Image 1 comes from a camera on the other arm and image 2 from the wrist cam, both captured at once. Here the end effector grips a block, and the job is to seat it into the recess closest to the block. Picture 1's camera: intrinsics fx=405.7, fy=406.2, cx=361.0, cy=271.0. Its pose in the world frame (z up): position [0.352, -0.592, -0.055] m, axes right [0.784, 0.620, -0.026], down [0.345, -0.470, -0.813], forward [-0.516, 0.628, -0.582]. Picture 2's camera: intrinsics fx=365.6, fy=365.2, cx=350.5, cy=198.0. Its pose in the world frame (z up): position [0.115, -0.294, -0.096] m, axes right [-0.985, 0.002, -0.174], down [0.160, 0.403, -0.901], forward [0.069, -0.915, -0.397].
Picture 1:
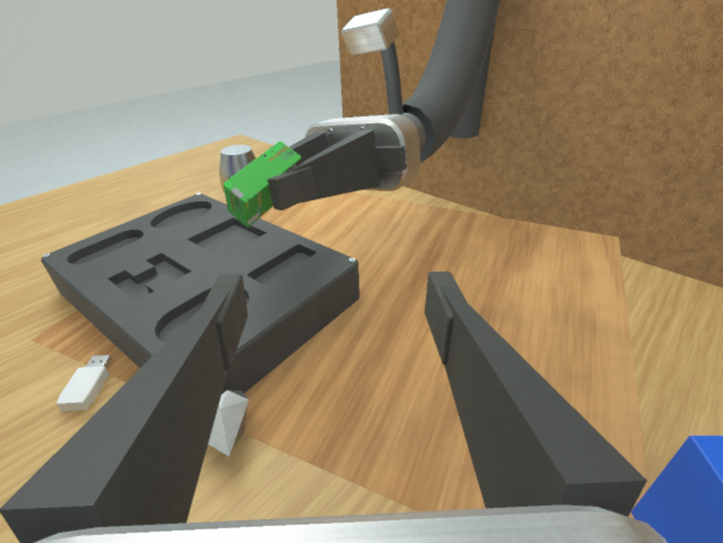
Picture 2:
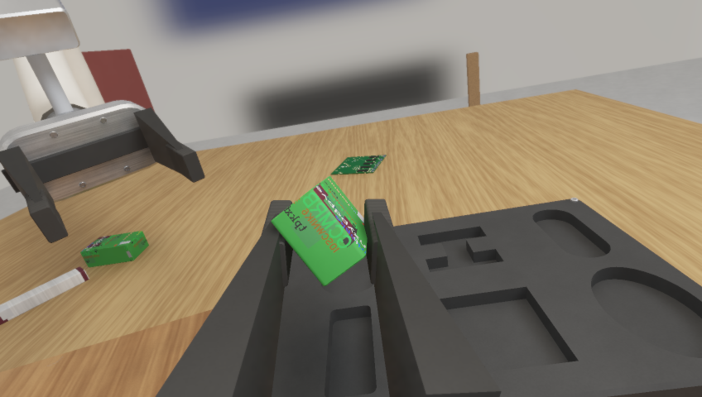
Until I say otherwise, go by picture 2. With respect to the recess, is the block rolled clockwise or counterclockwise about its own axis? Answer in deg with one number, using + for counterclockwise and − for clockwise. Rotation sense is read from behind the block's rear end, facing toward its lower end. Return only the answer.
3
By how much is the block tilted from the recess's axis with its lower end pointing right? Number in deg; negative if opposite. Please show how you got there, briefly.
Lower end at (349, 251)
30 mm back along its center line: (305, 196)
If it were straight, that would be at (336, 187)
The difference has a component of 32.2 px left
At about 2.45 px/mm, that's 32.2 / 2.45 = 13.1 mm
Its rear end leans asin(13.1 / 30) = 26° that way, so its lower end points right
So: 26
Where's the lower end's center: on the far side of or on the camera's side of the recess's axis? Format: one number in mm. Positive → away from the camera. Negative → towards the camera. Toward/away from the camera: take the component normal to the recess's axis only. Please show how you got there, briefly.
Picture 2: lower end at (349, 251), recess at (350, 345)
Picture 1: lower end at (264, 197), recess at (283, 263)
Let g be the gap along the axis, d the offset away from picture 2's camera, and s the offset to the right in picture 2
s ≈ 9.0 mm
In picture 2 it looks 36.4 mm out along the axis: 0.71 g + 0.7 d - 0.02 s = 36.4
In picture 1 it looks 48.7 mm out along the axis: 0.83 g - 0.39 d + 0.38 s = 48.7
Solving: g = 53.6 mm, d = -2.1 mm
So: -2.1
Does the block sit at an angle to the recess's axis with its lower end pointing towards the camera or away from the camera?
Towards
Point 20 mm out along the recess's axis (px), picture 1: (279, 241)
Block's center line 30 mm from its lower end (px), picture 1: (263, 170)
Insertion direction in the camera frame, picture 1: [0.03, 0.81, 0.58]
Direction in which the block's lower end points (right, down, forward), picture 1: [-0.20, 0.41, 0.89]
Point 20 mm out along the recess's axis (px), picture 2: (342, 313)
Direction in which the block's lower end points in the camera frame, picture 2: [0.62, 0.78, 0.08]
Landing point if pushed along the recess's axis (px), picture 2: (368, 343)
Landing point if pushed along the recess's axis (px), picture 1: (275, 259)
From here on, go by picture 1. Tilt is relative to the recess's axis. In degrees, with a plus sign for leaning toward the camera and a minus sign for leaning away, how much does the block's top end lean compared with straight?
+32°
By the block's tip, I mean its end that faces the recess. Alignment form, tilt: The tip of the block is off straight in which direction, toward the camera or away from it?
The tip is off straight by 32° away from the camera.
